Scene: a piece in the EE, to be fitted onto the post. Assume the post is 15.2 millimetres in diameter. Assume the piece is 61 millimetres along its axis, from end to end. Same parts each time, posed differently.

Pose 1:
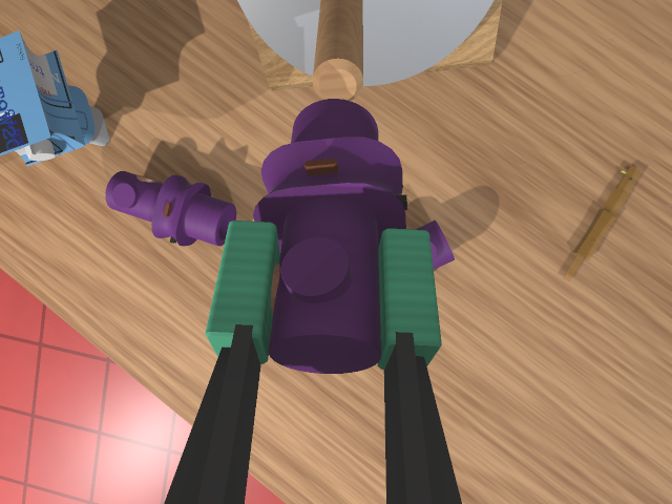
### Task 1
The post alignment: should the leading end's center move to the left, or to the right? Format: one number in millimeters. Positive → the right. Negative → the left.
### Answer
0.0
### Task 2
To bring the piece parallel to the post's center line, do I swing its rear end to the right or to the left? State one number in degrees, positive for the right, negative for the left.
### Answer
0
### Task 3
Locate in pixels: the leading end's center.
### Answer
(335, 134)

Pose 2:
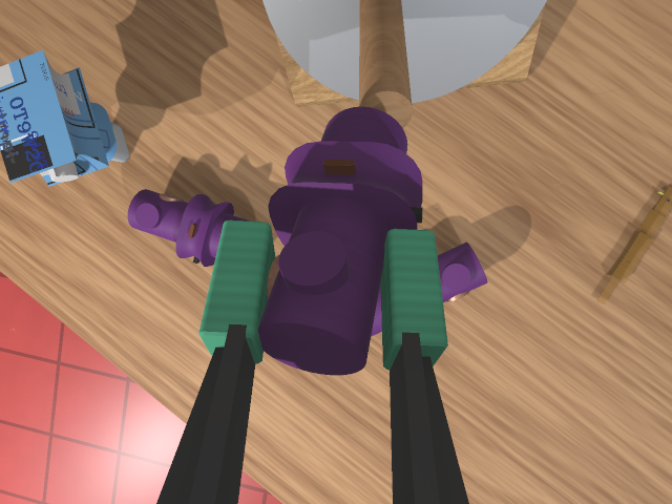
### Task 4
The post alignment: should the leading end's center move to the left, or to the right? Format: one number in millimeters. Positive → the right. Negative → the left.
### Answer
5.9
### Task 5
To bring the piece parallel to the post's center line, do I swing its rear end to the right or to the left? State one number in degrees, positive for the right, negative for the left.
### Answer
10
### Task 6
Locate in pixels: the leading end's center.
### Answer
(365, 143)

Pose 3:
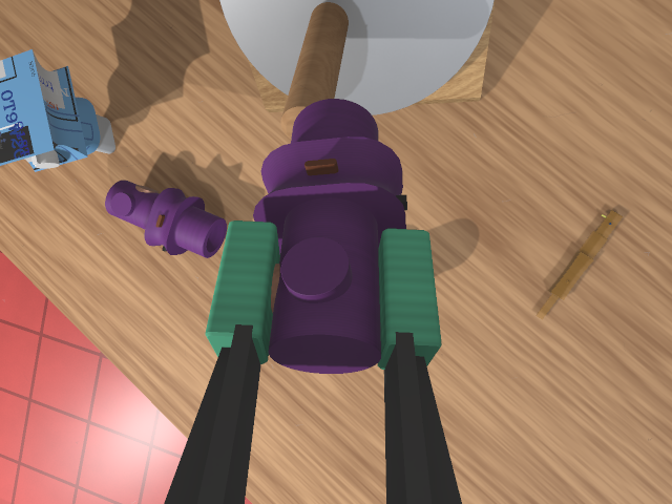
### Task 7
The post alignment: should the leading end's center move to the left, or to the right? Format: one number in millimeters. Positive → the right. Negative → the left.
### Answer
-9.2
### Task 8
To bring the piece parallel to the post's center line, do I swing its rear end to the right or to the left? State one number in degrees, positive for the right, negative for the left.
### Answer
-5
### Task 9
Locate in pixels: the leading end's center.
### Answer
(335, 134)

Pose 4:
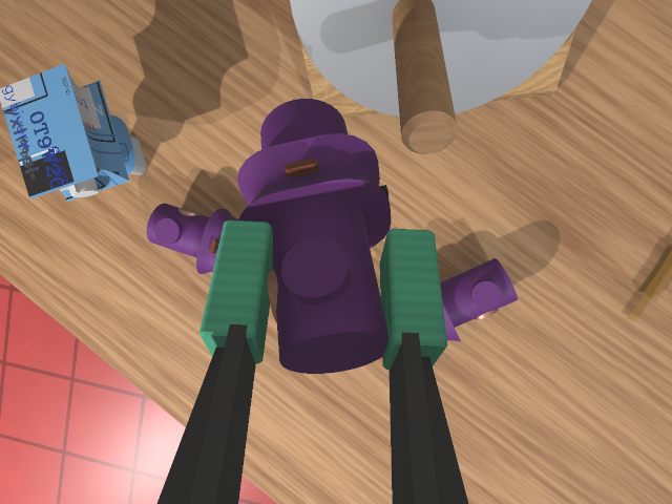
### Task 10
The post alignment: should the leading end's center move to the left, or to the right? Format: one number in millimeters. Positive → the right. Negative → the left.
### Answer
33.8
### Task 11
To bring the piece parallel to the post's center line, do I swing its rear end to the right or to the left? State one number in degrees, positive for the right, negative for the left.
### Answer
-10
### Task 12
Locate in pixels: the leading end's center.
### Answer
(303, 134)

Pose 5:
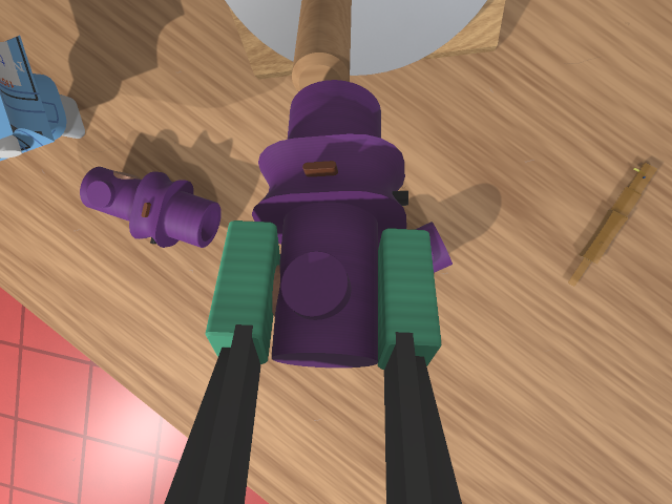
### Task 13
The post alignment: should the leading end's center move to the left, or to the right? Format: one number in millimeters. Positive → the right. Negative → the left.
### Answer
-4.4
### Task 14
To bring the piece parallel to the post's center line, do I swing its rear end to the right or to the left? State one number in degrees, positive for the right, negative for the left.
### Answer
0
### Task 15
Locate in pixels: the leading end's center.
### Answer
(335, 113)

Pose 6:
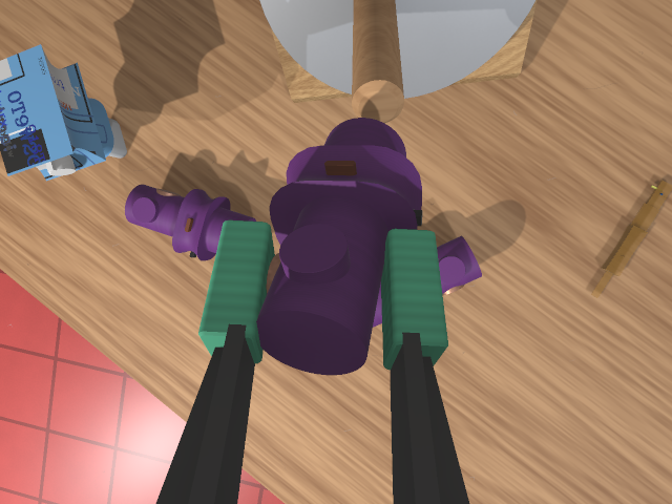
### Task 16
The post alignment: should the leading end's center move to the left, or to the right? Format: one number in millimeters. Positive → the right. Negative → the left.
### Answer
3.9
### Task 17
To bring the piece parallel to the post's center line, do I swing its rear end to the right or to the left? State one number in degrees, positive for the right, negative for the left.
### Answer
9
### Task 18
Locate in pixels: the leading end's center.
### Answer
(365, 155)

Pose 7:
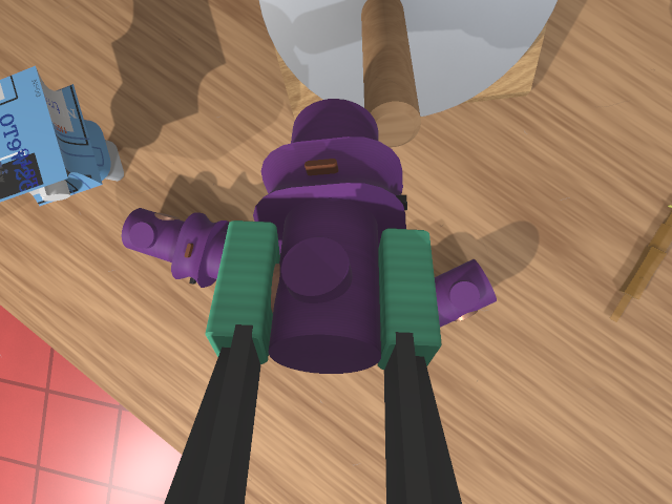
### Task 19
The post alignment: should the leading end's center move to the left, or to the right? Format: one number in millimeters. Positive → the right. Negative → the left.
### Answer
15.5
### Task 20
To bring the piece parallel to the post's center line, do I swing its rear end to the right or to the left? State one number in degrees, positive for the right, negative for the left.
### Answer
1
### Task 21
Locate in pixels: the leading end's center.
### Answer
(335, 134)

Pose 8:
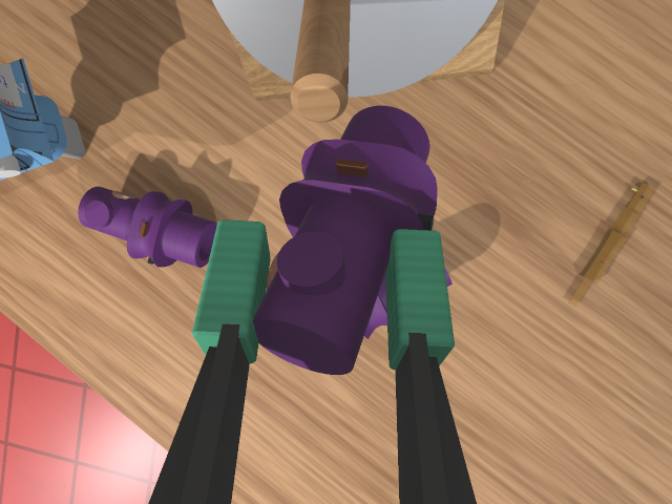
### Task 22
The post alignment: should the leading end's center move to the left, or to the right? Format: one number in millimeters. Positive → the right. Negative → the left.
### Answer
-18.2
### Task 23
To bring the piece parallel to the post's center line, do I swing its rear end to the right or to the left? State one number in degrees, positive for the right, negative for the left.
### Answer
18
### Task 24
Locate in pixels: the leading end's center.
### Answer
(387, 142)
